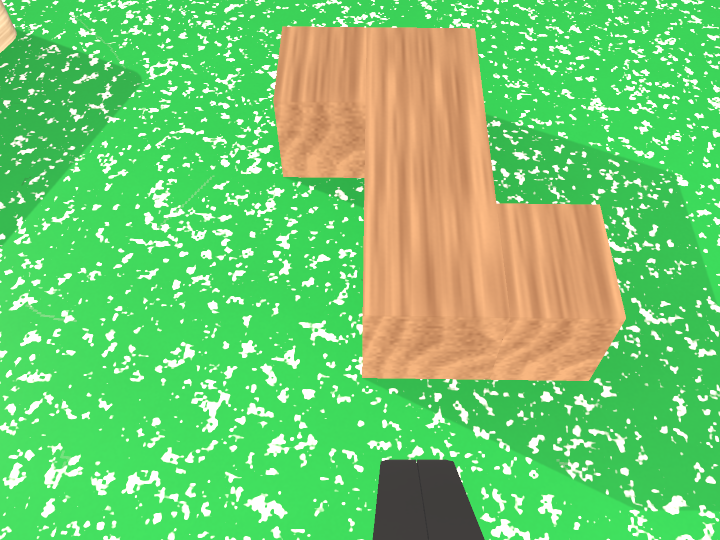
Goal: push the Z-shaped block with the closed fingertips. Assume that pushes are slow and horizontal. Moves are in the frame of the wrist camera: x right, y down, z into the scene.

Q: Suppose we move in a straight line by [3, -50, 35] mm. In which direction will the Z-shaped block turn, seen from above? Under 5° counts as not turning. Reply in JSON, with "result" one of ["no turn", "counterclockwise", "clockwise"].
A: {"result": "no turn"}
